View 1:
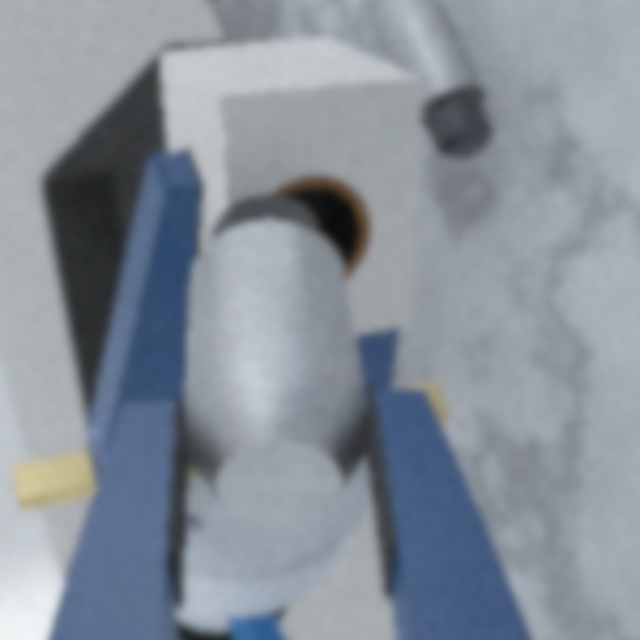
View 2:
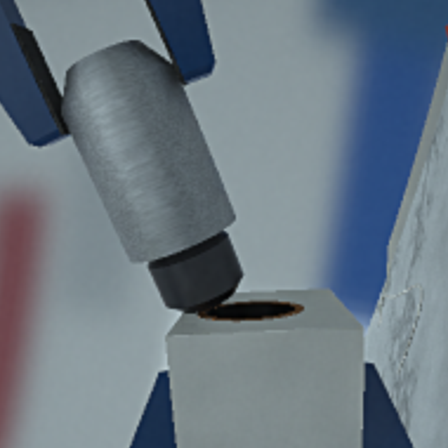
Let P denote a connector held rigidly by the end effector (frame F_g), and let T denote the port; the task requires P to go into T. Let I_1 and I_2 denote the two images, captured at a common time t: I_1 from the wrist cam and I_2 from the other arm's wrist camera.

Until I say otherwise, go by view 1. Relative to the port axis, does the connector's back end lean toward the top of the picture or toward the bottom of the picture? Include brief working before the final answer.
Tip at (265, 233)
50 mm back along its center line: (278, 467)
If it were straight, that would be at (402, 386)
The difference has a component of 81.7 px toward the bottom of the picture
At about 7.38 px/mm, that's 81.7 / 7.38 = 11.1 mm
Its back end leans asin(11.1 / 50) = 13° that way, so its tip points toward the top of the picture
Answer: Down
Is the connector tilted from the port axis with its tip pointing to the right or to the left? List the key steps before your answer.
Tip at (265, 233)
50 mm back along its center line: (278, 467)
If it were straight, that would be at (402, 386)
The difference has a component of 107.1 px to the left
At about 8.07 px/mm, that's 107.1 / 8.07 = 13.3 mm
Its back end leans asin(13.3 / 50) = 15° that way, so its tip points to the right
Answer: Right
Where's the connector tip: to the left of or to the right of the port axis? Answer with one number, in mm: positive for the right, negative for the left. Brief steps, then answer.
Tip at (265, 233), port at (311, 237)
Gap along the axis ≈ 2.2 mm
Pushed straight in, it lands at (260, 228)
Its miss has a component of 51.2 px to the left
Scale that way ≈ 5.9 px/mm
Offset = 51.2 / 5.9 = 8.7 mm
Answer: -8.7
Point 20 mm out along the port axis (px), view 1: (359, 285)
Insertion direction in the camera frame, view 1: [-0.24, -0.57, 0.79]
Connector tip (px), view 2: (208, 299)
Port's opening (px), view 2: (250, 310)
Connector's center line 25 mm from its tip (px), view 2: (160, 186)
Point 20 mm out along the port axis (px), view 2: (244, 209)
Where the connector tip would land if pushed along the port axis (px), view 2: (209, 309)
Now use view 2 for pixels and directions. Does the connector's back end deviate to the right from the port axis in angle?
No
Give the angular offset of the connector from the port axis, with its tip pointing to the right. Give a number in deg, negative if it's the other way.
17
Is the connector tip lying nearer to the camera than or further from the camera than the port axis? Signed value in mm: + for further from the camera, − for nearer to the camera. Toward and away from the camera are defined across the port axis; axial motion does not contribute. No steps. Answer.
3.4
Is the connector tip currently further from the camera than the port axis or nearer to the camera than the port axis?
Further
